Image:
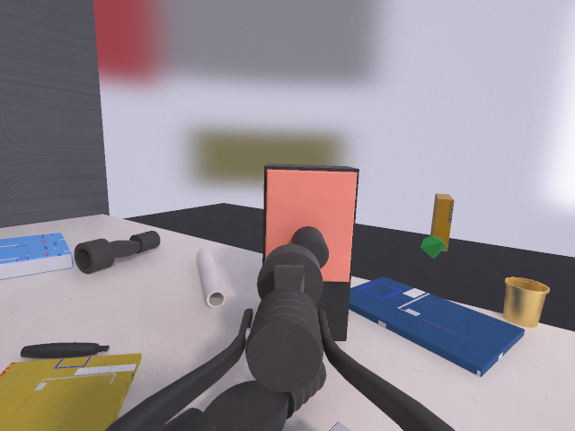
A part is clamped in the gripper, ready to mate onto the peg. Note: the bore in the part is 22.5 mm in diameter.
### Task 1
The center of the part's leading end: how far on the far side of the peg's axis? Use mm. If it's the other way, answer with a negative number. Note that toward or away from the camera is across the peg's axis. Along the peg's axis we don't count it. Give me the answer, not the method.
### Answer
8.1

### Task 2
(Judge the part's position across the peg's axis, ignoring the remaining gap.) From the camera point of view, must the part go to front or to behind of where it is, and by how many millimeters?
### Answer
To front, 8.1 mm

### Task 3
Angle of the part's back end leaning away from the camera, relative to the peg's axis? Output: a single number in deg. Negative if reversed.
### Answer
-6

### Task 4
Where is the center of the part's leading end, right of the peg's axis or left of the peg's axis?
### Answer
Left

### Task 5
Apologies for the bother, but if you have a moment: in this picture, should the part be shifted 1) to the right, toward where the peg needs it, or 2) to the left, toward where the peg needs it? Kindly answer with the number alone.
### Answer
1

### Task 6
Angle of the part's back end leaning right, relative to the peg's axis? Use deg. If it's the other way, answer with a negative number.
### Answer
-1

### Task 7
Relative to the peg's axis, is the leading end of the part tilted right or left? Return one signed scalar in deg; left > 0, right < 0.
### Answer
-1

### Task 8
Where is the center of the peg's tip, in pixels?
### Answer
(310,255)

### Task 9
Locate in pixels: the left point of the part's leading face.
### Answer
(262,275)

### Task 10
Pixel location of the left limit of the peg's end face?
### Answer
(295,257)

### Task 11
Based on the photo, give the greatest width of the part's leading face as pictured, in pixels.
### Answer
58 px

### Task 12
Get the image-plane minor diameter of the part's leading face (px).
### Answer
57 px

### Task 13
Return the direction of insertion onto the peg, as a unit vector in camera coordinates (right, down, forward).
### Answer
[0.00, -0.19, 0.98]

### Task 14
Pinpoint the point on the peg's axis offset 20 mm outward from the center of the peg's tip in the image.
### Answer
(313,268)

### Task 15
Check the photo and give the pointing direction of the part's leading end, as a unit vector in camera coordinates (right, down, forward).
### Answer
[0.04, -0.09, 0.99]

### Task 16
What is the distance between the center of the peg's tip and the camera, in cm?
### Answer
18.1 cm

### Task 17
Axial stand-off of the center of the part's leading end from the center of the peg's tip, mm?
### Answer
1.9 mm

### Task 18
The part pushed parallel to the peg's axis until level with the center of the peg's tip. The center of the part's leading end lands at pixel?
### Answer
(291,271)
